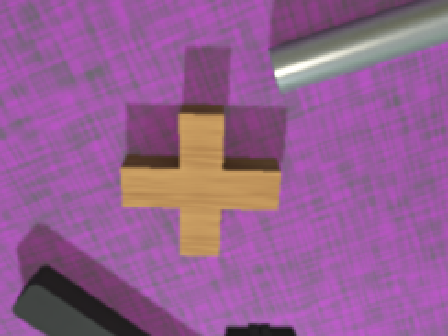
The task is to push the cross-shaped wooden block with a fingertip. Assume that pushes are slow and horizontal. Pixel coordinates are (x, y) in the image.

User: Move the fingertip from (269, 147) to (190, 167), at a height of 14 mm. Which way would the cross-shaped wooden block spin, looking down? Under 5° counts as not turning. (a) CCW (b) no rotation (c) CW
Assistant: a
